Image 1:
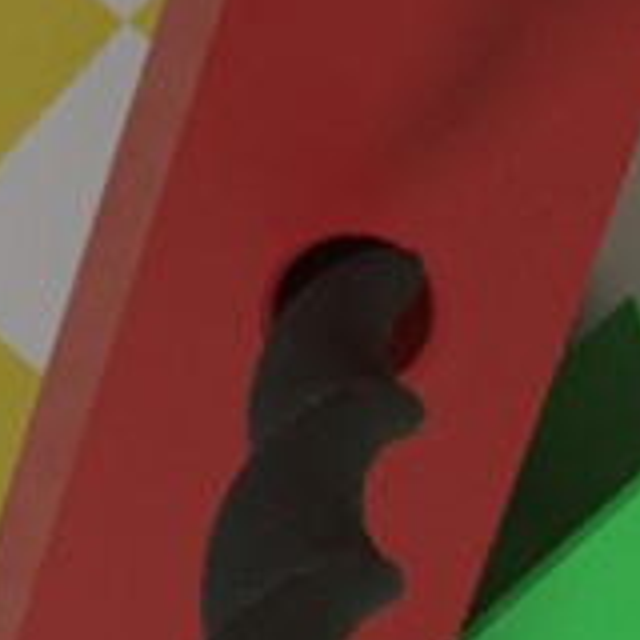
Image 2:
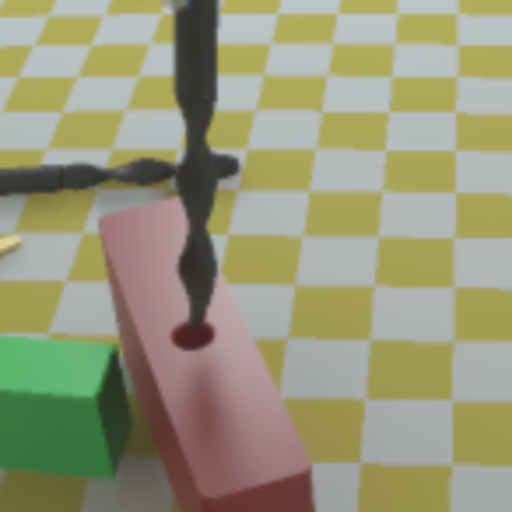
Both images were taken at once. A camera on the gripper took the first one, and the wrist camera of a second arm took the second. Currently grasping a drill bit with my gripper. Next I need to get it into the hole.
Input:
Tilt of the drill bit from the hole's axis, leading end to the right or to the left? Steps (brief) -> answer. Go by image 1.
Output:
Leading end at (357, 305)
30 mm back along its center line: (315, 516)
If it were straight, that would be at (392, 520)
The difference has a component of 74.9 px to the left
At about 23.41 px/mm, that's 74.9 / 23.41 = 3.2 mm
Its tail end leans asin(3.2 / 30) = 6° that way, so its leading end points to the right
=> right
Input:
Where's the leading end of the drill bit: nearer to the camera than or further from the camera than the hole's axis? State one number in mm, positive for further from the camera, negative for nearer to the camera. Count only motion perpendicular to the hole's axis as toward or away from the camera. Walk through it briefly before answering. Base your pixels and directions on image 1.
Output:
Image 1: leading end at (357, 305), hole at (353, 315)
Image 2: leading end at (197, 315), hole at (193, 335)
Let g be the gap along the axis, d the offset away from image 1's camera, and s the offset to the right in image 1
s ≈ 0.3 mm
In image 1 it looks -0.5 mm out along the axis: 0.31 g + 0.95 d = -0.5
In image 2 it looks 4.0 mm out along the axis: 0.75 g + 0.53 d - 0.4 s = 4.0
Solving: g = 7.6 mm, d = -3.0 mm
=> -3.0
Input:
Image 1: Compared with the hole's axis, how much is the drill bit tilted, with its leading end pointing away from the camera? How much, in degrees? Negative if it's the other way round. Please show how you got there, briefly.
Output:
Leading end at (357, 305)
30 mm back along its center line: (315, 516)
If it were straight, that would be at (392, 520)
The difference has a component of 13.8 px nearer to the camera
At about 21.82 px/mm, that's 13.8 / 21.82 = 0.6 mm
Its tail end leans asin(0.6 / 30) = 1° that way, so its leading end points further from the camera
=> 1
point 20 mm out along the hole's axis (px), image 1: (374, 445)
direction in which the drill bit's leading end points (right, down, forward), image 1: [0.12, -0.29, 0.95]
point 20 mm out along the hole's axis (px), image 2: (182, 264)
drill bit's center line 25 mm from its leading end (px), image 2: (196, 218)
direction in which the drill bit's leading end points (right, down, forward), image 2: [-0.09, 0.80, 0.59]
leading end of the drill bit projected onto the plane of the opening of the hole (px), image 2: (201, 341)
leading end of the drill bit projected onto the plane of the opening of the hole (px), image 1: (350, 260)
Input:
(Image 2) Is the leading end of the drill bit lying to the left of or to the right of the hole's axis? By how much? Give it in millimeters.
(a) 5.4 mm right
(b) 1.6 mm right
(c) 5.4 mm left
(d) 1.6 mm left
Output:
b
